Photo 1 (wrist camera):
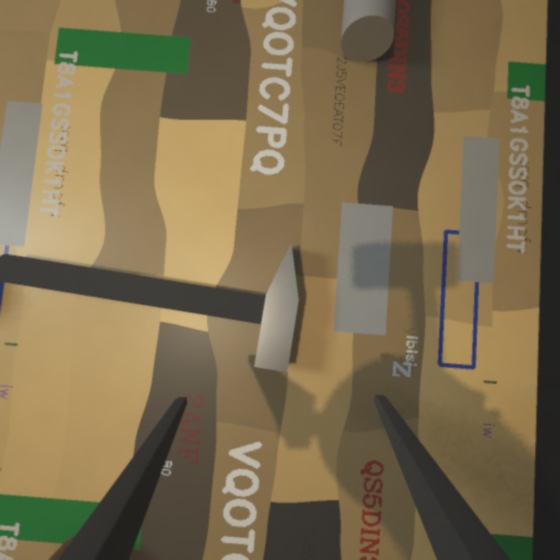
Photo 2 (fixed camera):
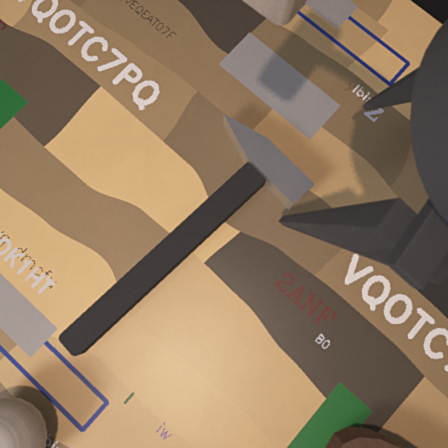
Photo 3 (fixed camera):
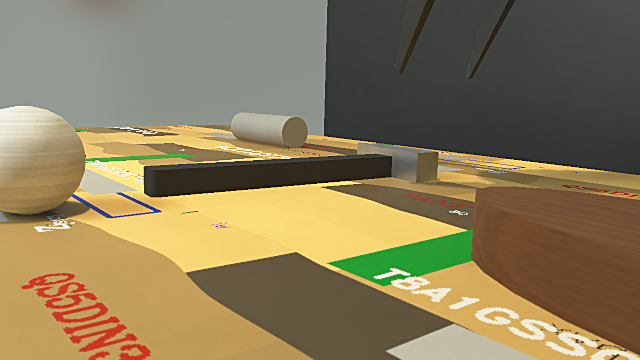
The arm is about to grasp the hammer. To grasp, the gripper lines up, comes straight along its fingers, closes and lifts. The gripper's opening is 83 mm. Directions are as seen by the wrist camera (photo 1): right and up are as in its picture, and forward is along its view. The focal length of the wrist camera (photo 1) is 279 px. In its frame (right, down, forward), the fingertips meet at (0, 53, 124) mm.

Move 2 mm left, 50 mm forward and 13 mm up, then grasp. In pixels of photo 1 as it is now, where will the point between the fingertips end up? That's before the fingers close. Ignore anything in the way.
(277, 343)

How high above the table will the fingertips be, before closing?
27 mm

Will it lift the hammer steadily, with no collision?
No

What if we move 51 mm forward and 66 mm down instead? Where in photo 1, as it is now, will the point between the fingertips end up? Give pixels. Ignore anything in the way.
(280, 470)

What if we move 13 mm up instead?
(280, 369)

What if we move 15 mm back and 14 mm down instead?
(280, 451)

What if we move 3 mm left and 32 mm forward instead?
(275, 374)

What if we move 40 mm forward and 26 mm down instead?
(280, 413)

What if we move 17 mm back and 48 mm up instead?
(280, 291)

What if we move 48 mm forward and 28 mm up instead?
(280, 319)
